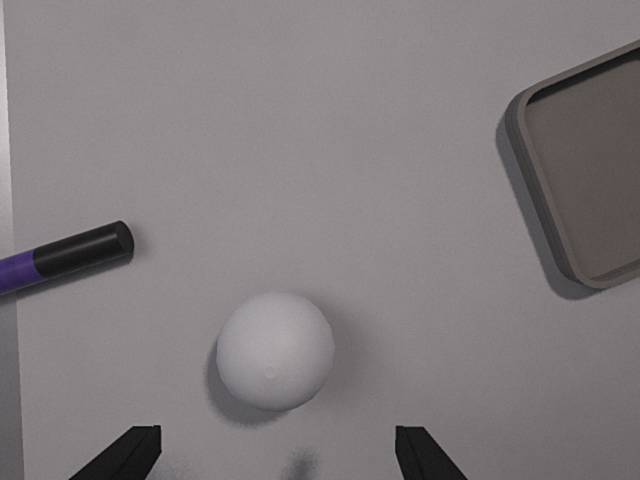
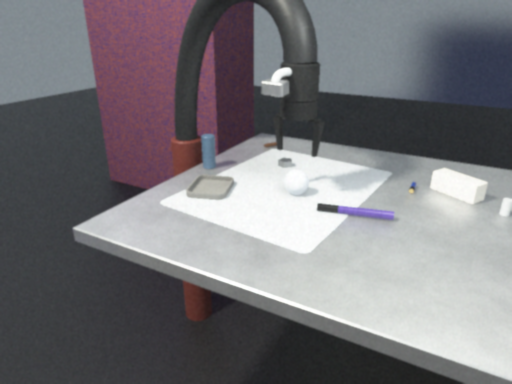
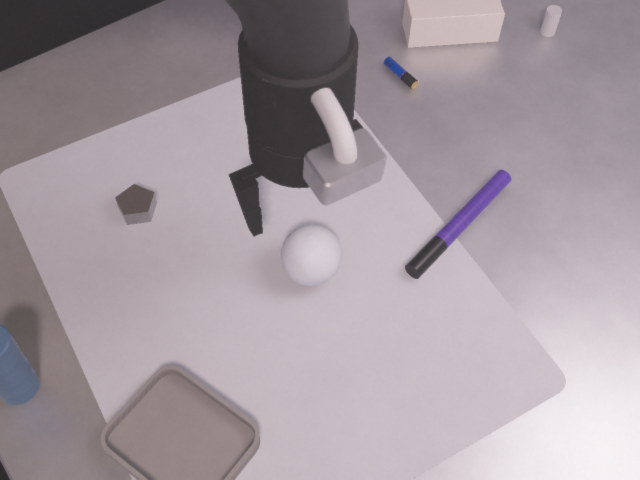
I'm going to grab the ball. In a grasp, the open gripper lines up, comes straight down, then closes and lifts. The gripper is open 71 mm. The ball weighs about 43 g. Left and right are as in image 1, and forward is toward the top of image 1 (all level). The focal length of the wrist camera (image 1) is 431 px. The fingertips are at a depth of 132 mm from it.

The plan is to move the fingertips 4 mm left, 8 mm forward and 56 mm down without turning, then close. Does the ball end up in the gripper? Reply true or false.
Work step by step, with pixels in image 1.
Open fingertips: (198, 350) and (362, 350)
Their height above the table: 30 mm
Way in: clear.
The fingers overlap it by 21 mm from their tips.
Width at the pads: 49 mm
Once gripped, the pads press on it about 10° from head-on.
Weight: about 43 g
Center of mass: (276, 349), 1 mm horizontally from the middle of where it's gripped
The pads can hold that.
Answer: true
